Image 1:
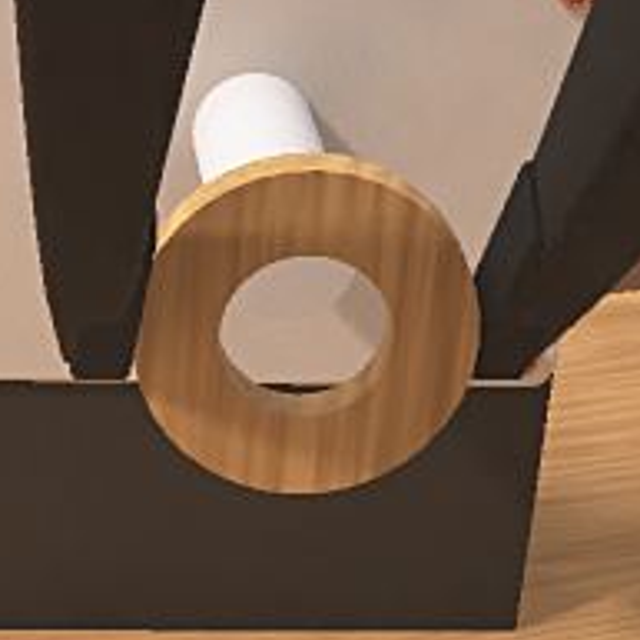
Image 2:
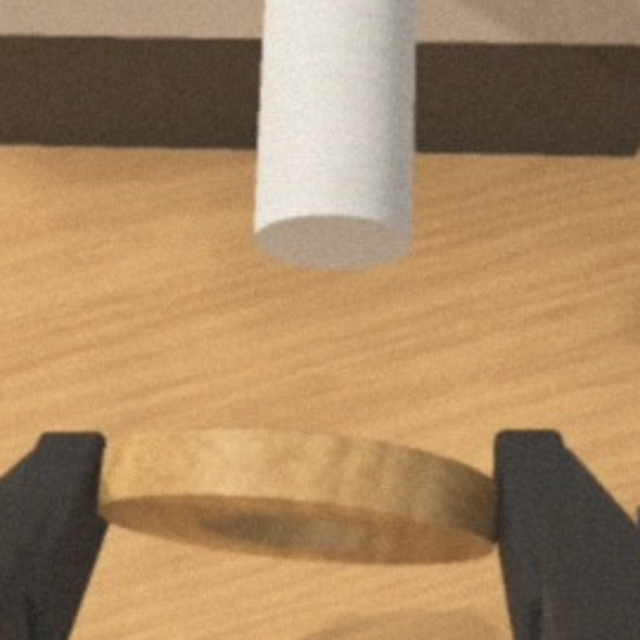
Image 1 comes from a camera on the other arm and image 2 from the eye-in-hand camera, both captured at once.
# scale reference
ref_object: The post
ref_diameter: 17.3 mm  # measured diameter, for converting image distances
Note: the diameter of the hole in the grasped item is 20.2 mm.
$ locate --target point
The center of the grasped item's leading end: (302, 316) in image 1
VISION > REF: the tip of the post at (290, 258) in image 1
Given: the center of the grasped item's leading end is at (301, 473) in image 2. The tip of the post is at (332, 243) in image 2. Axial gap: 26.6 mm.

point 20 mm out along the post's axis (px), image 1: (310, 323)
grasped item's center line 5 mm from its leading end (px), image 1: (305, 333)
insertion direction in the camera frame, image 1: [-0.07, -0.53, 0.85]
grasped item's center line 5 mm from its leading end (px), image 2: (297, 521)
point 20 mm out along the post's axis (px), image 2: (326, 420)
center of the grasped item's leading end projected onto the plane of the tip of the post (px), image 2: (311, 229)
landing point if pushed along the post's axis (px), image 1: (276, 228)

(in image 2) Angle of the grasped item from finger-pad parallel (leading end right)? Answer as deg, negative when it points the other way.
5

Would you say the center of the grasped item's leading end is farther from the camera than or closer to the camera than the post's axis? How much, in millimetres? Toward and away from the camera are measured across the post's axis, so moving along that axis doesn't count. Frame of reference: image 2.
closer, 3.8 mm

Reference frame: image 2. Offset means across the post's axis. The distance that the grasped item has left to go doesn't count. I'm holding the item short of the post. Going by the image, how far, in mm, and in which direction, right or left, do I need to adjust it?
2.4 mm, right

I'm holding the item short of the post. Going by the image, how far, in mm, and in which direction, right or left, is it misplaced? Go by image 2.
2.4 mm, left

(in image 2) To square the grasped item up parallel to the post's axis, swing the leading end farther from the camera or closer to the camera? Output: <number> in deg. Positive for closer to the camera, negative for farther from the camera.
1

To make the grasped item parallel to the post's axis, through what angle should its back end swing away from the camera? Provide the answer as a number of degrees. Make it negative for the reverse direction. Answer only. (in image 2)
1

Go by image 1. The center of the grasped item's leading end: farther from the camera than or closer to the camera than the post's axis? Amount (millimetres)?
closer, 4.5 mm

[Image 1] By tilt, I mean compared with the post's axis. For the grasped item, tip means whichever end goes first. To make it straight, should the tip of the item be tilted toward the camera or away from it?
The tip should be tilted 2° toward the camera.
